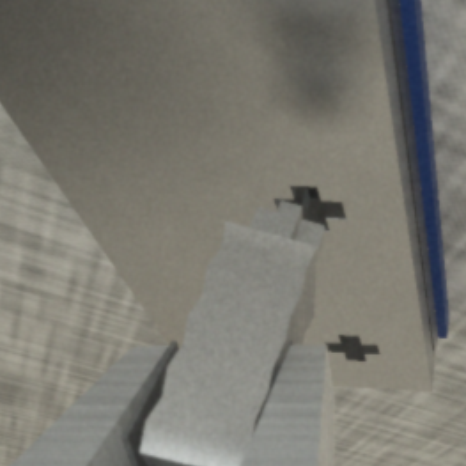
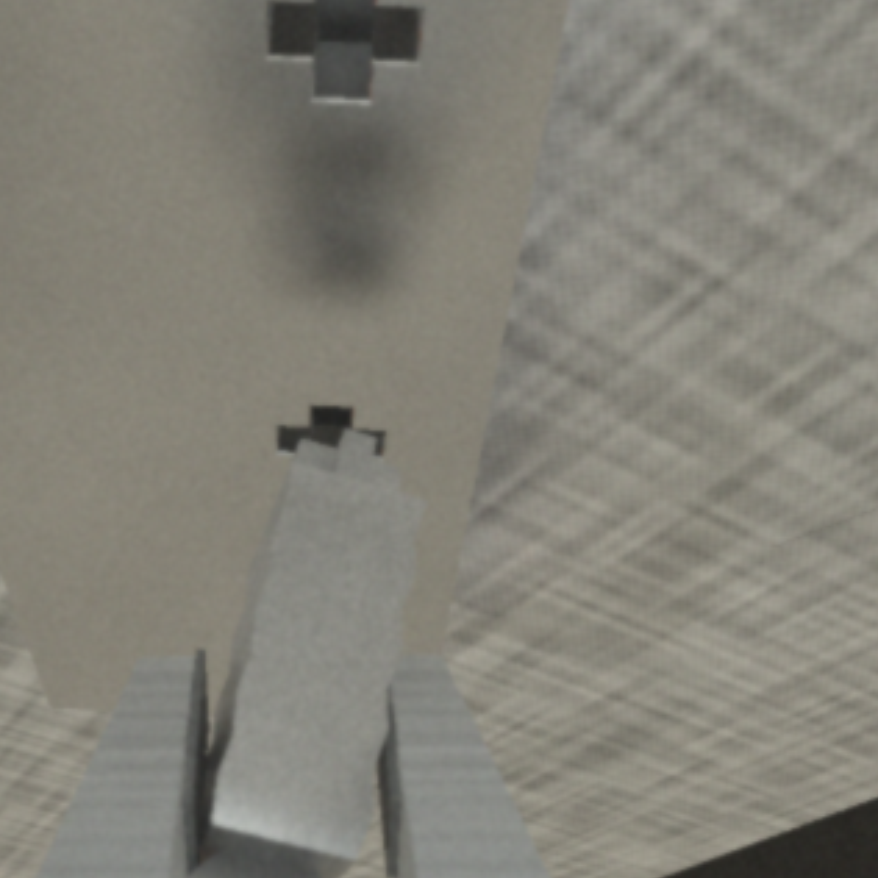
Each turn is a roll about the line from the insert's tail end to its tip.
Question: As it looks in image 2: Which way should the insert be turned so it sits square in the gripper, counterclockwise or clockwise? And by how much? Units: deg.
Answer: 12.5° counterclockwise

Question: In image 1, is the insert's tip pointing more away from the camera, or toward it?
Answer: Away
